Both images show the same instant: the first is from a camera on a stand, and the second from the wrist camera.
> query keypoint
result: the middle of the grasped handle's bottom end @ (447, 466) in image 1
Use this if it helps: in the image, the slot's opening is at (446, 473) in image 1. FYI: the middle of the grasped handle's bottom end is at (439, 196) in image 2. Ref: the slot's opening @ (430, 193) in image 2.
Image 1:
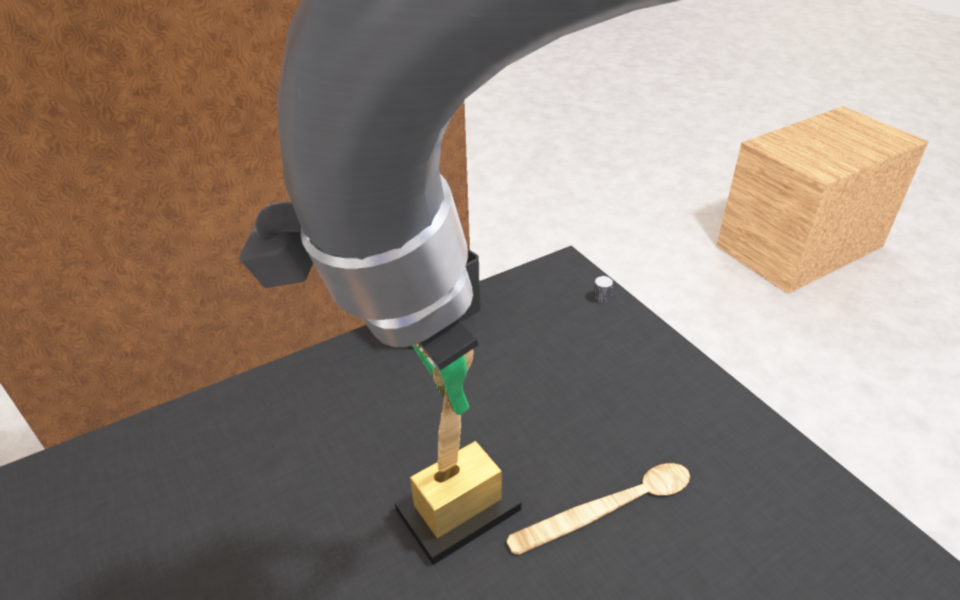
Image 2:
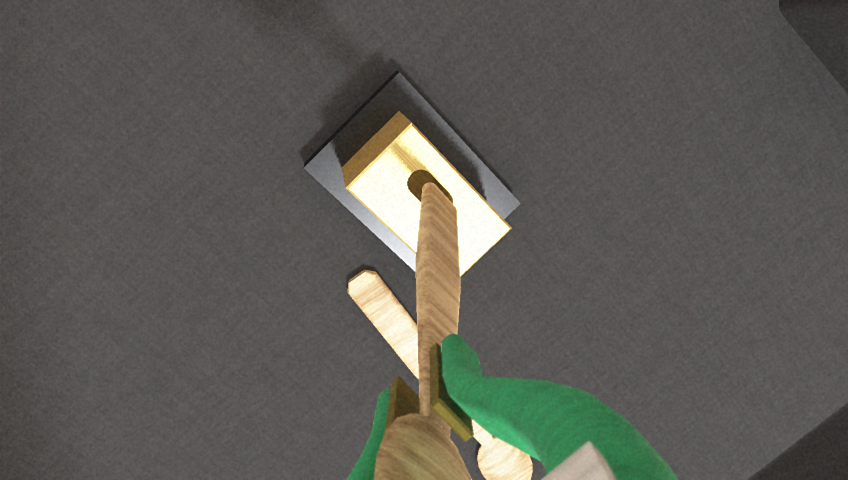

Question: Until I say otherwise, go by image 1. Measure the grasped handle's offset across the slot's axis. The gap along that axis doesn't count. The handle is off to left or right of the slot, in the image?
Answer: Right
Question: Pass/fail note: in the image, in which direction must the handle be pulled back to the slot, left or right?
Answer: Left
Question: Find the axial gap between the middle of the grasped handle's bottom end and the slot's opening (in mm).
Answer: 4.5 mm
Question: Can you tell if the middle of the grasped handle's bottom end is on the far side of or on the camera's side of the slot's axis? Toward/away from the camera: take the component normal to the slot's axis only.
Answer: far side
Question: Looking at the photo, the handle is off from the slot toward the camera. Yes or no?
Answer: No
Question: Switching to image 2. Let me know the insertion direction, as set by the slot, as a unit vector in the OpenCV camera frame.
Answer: [-0.18, -0.31, 0.93]
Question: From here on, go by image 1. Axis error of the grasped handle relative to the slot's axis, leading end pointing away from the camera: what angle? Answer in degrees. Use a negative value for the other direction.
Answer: 13
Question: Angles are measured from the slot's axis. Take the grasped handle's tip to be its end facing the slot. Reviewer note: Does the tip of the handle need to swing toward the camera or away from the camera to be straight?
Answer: The tip needs to swing 13° toward the camera.
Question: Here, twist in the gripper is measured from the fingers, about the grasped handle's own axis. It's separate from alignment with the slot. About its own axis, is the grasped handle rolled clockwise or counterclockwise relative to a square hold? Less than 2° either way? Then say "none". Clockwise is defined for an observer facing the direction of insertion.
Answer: none
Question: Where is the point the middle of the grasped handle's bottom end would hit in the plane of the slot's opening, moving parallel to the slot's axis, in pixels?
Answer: (448, 470)
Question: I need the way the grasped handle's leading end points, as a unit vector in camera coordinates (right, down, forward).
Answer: [-0.06, 0.61, 0.79]
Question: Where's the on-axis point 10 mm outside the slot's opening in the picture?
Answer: (446, 465)
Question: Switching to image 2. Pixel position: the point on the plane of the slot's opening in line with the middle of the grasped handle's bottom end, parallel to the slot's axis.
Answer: (437, 193)
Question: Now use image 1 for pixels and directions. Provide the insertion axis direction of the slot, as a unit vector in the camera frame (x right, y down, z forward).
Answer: [0.02, 0.77, 0.64]
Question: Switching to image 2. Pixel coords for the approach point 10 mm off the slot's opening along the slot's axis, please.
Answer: (435, 199)
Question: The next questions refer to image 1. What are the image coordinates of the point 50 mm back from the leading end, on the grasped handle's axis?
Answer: (449, 436)
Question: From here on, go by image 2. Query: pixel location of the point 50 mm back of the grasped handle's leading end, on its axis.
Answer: (438, 256)
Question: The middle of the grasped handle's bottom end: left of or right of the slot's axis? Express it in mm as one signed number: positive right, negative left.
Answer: 2.7
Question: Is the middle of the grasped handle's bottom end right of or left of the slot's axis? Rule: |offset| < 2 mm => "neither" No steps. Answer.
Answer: right
